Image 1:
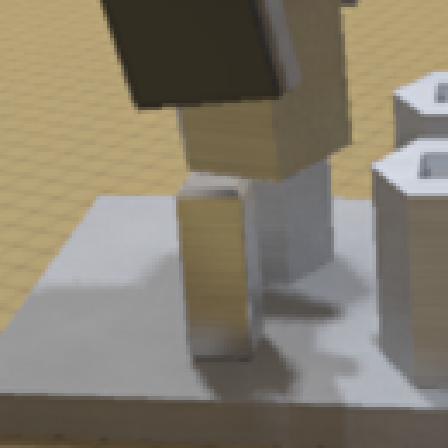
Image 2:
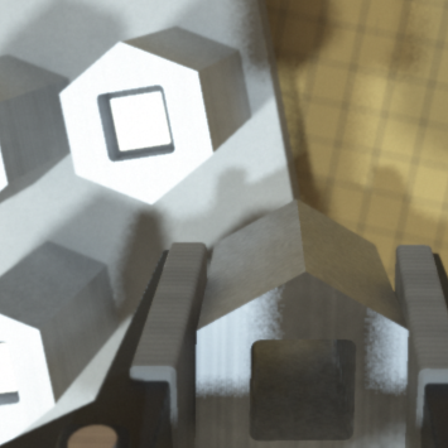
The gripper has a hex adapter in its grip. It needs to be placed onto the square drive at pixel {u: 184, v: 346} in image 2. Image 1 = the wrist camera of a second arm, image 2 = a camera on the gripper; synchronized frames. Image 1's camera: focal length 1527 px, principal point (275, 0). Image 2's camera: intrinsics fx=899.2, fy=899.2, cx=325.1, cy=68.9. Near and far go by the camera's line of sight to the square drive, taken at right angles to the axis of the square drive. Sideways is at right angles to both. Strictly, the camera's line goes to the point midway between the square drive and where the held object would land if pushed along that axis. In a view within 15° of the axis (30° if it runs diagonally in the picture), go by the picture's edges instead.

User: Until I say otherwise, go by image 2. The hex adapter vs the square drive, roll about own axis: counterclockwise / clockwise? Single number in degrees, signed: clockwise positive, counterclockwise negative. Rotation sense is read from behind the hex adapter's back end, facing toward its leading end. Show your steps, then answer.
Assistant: Across its leading end, its midline runs from (214, 288) to (373, 288)
Matched to the square drive, that would run from (215, 303) to (372, 273)
So it's rolled about 11° clockwise
Answer: 11
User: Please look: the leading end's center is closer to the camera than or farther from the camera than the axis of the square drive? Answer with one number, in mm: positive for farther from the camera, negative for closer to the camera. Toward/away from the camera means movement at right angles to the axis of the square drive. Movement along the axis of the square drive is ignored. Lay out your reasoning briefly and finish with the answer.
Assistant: Image 2: leading end at (294, 288), square drive at (184, 346)
Image 1: leading end at (263, 135), square drive at (214, 177)
Let g be the gap along the axis, d the offset away from image 2's camera, and s the offset to the right in image 2
s ≈ 12.4 mm
In image 2 it looks -16.9 mm out along the axis: 0.48 g + 0.88 d - 0.06 s = -16.9
In image 1 it looks 6.1 mm out along the axis: 0.93 g + 0.28 d - 0.23 s = 6.1
Solving: g = 18.1 mm, d = -28.2 mm
Answer: -28.2
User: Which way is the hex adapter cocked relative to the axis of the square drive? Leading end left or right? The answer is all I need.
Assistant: left
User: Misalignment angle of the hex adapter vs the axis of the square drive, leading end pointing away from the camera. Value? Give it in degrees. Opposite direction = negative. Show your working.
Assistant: Leading end at (294, 288)
30 mm back along its center line: (300, 365)
If it were straight, that would be at (260, 371)
The difference has a component of 22.5 px closer to the camera
At about 7.03 px/mm, that's 22.5 / 7.03 = 3.2 mm
Its back end leans asin(3.2 / 30) = 6° that way, so its leading end points farther from the camera
Answer: 6
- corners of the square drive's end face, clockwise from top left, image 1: (192, 166), (247, 166), (237, 188), (180, 188)
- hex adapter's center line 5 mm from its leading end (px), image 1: (260, 108)
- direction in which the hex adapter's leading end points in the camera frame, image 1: [0.09, 0.90, 0.43]
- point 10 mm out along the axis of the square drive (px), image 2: (169, 370)
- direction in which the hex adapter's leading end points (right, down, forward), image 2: [-0.06, -0.10, 0.99]
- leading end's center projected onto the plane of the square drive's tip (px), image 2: (308, 252)
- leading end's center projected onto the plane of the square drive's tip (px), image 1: (270, 239)
